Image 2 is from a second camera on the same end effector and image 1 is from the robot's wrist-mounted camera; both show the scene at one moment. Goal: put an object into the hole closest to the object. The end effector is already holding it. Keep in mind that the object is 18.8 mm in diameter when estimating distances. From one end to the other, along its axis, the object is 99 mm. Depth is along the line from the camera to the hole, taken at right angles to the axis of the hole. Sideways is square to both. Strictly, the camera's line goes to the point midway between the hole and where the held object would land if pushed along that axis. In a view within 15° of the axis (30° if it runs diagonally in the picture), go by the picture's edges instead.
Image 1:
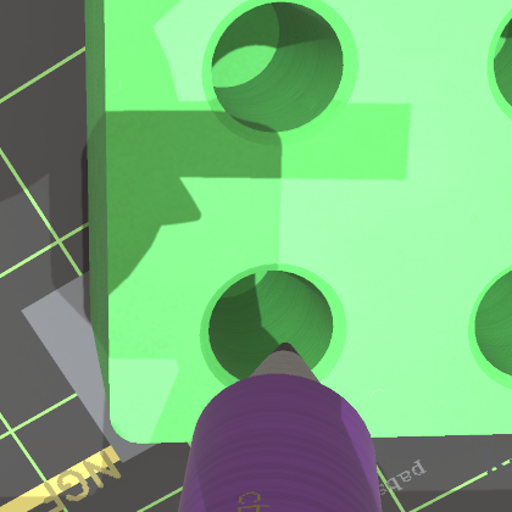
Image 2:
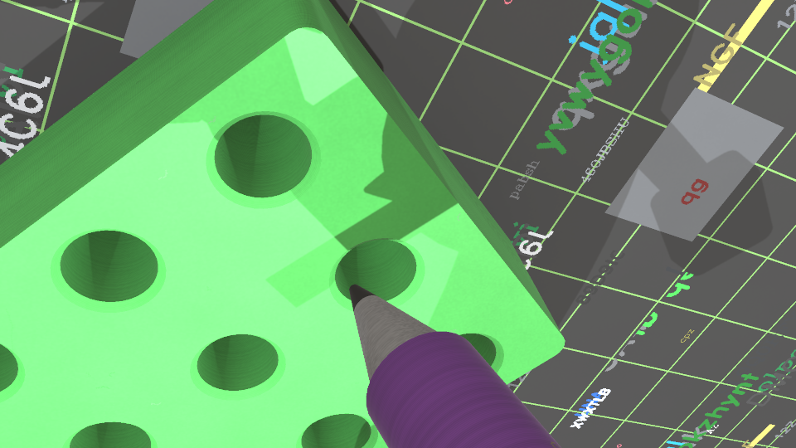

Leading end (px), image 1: (285, 349)
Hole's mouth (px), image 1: (273, 333)
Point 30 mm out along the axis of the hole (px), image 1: (323, 415)
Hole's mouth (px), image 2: (264, 162)
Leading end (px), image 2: (353, 288)
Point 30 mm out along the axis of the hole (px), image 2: (278, 250)
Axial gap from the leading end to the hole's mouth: 35.6 mm
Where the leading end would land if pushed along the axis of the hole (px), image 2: (325, 181)
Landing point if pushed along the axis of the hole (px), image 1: (232, 261)
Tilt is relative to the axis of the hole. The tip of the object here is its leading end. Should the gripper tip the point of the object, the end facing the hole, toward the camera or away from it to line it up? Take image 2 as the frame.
Toward the camera
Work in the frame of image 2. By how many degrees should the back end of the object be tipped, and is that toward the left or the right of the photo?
12°, toward the left.
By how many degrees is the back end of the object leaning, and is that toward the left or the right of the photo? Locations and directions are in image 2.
12°, toward the right.
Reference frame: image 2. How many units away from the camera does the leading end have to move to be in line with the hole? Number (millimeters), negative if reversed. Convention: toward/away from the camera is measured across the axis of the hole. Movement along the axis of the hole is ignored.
-7.9
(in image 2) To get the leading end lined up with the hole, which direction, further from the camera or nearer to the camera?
Nearer
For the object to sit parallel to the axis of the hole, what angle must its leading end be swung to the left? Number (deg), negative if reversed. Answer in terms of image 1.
12
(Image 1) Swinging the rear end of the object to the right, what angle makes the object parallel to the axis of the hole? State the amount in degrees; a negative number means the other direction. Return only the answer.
12
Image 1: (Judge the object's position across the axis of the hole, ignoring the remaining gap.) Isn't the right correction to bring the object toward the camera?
No
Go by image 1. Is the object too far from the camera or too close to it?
Too close to the camera, by 14.2 mm.
